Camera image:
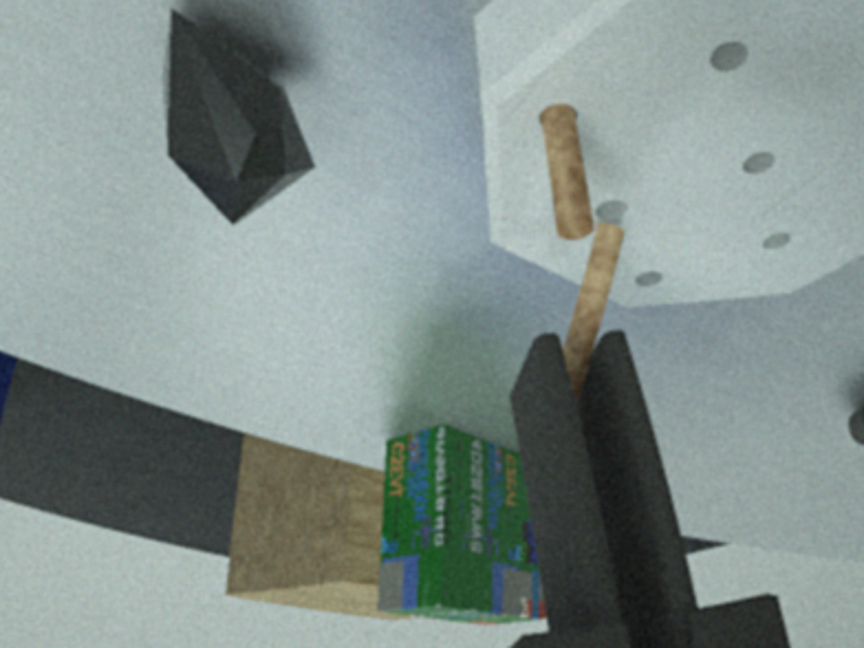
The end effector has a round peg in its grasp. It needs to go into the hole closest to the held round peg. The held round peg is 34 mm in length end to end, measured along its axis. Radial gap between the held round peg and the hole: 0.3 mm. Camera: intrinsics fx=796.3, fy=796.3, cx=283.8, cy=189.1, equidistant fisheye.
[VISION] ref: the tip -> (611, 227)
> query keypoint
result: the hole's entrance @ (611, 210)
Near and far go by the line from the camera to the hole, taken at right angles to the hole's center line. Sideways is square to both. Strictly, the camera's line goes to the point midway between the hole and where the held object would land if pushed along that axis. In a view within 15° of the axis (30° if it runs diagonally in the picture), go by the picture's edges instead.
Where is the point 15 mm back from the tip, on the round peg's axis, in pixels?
(589, 310)

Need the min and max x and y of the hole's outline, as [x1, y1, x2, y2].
[594, 200, 627, 219]

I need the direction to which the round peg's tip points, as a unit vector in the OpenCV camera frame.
[0.32, -0.94, 0.15]

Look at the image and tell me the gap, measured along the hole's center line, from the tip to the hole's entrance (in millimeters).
1

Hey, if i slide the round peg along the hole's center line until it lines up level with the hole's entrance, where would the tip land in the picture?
(610, 220)

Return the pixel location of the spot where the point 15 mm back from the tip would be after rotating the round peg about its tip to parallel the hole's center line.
(622, 303)

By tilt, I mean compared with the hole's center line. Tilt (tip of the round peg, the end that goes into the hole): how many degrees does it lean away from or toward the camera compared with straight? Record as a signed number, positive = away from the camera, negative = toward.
-19°

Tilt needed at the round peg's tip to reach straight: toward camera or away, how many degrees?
Away, 19°

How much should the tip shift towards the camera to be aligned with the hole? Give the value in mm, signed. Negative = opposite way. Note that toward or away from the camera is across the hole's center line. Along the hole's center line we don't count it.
+3

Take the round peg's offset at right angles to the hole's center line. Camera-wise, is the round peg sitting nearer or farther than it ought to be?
farther

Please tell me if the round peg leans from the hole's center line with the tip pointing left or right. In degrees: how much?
24 degrees right

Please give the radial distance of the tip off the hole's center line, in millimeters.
3
